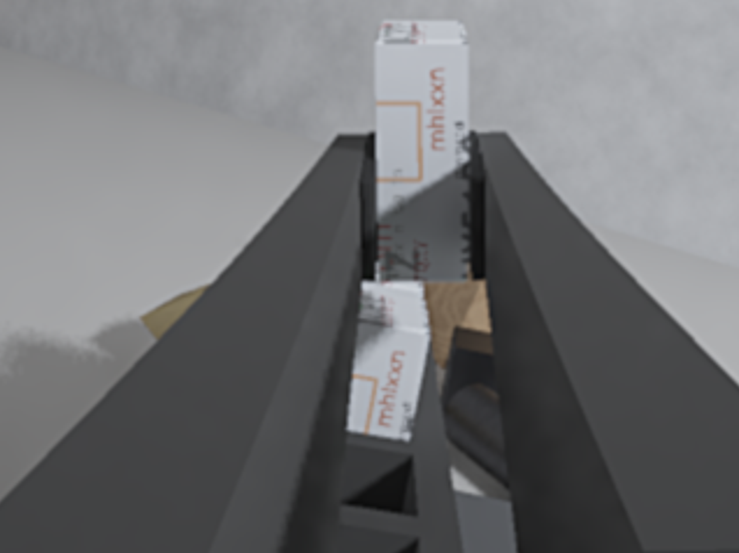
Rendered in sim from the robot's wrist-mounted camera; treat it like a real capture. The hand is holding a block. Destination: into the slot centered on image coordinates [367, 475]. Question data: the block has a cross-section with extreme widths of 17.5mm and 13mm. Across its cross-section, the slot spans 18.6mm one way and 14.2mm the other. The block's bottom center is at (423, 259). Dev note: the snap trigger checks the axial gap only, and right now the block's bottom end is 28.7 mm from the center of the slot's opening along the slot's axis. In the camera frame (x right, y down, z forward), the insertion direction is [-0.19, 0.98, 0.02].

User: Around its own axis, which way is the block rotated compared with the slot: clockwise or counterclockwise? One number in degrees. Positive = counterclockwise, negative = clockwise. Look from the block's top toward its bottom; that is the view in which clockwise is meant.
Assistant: -1

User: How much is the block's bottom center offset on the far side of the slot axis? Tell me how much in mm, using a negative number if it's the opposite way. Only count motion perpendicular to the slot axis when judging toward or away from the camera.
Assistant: 13.9

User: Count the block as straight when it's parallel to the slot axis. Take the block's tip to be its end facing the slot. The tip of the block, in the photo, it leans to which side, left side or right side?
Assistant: right

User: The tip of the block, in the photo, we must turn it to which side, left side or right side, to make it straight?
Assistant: left

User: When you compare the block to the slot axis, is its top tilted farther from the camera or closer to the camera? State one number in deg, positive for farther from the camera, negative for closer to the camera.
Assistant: -11

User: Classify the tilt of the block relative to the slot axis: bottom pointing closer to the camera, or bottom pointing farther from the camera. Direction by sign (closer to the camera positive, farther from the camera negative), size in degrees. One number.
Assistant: -11
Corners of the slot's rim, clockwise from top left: (322, 439), (413, 454), (418, 517), (313, 500)
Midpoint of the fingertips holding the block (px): (422, 174)
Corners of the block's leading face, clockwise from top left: (386, 239), (459, 238), (464, 281), (382, 282)
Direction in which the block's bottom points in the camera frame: [0.01, 0.98, 0.19]
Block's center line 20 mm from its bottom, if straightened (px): (447, 134)
